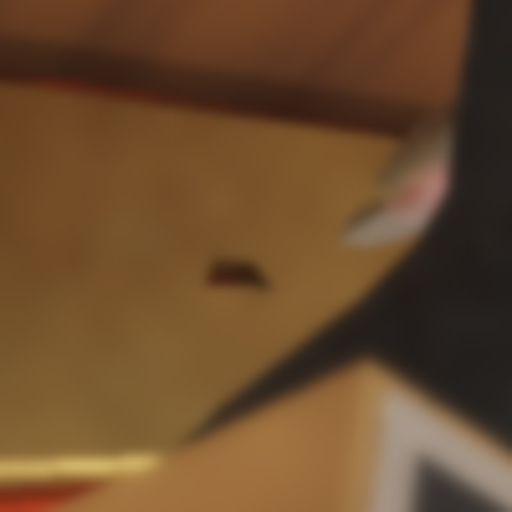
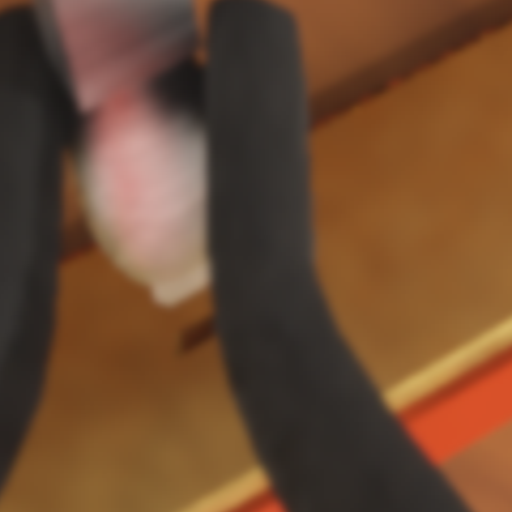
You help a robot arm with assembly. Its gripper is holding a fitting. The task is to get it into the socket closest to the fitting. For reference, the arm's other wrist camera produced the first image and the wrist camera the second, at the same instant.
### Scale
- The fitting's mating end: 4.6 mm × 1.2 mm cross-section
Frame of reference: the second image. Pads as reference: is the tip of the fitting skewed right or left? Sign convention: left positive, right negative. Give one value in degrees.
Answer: -1
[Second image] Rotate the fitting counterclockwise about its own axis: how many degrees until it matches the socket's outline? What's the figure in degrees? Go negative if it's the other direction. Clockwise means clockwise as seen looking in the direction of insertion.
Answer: -1
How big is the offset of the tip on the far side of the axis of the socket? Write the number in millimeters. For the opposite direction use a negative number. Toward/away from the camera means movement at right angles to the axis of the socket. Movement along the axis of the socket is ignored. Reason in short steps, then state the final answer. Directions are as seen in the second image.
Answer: The second image: tip at (184, 292), socket at (201, 331)
The first image: tip at (351, 238), socket at (236, 273)
Let g be the gap along the axis, d the offset away from the second image's camera, and s the offset to the right in the second image
s ≈ -0.6 mm
In the second image it looks 2.8 mm out along the axis: 0.47 g + 0.88 d = 2.8
In the first image it looks 6.3 mm out along the axis: 0.76 g + 0.4 d + 0.51 s = 6.3
Solving: g = 9.8 mm, d = -2.0 mm
Answer: -2.0
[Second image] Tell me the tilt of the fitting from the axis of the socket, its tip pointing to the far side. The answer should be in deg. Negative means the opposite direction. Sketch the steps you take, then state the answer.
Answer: Tip at (184, 292)
30 mm back along its center line: (116, 12)
If it were straight, that would be at (121, 40)
The difference has a component of 29.0 px to the far side
At about 13.46 px/mm, that's 29.0 / 13.46 = 2.2 mm
Its rear end leans asin(2.2 / 30) = 4° that way, so its tip points to the near side
Answer: -4
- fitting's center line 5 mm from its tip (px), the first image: (416, 199)
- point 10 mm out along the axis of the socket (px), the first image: (360, 209)
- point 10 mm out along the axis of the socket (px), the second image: (185, 263)
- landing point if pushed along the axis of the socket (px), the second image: (200, 358)
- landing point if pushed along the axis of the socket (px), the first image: (228, 301)
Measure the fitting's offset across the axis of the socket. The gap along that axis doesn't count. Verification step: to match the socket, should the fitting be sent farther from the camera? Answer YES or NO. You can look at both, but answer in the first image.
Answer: YES
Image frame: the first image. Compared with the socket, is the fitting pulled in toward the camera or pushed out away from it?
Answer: Pulled in
